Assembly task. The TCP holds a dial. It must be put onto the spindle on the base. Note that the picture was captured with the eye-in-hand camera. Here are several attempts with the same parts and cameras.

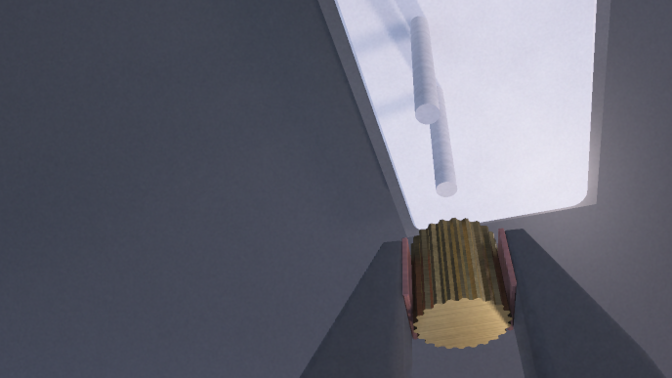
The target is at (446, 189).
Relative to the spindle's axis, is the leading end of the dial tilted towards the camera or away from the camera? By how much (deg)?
0 degrees
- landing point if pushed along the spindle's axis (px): (447, 198)
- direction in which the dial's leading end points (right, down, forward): [-0.05, -0.68, 0.74]

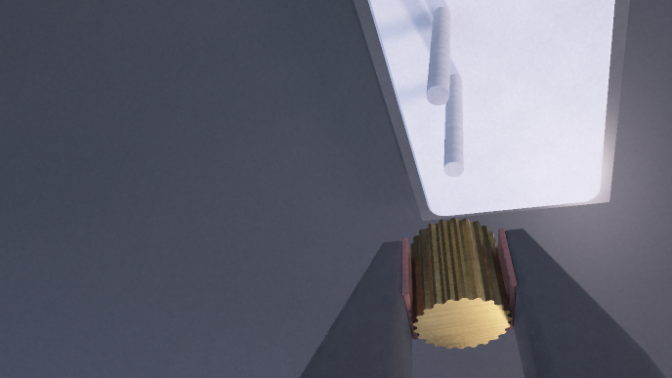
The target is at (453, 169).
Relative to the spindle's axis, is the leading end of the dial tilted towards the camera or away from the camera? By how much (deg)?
0 degrees
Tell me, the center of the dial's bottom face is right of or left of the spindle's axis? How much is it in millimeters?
0.0 mm
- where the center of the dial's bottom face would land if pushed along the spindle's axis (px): (453, 173)
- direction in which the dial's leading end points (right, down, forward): [-0.05, -0.68, 0.74]

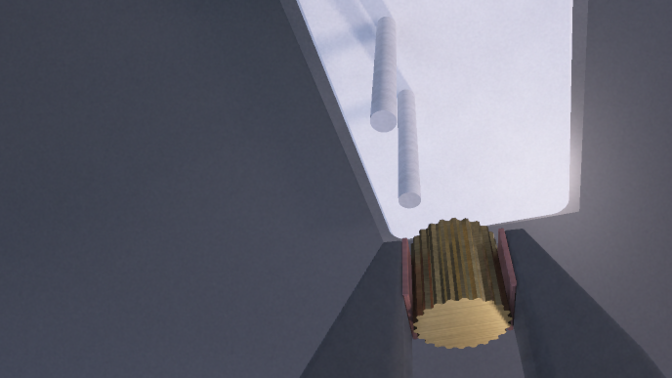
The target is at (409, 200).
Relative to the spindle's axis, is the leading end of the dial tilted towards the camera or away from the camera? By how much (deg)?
0 degrees
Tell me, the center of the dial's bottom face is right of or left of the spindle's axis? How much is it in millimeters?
right, 9.4 mm
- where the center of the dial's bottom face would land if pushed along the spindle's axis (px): (449, 215)
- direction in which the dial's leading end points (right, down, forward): [-0.05, -0.68, 0.74]
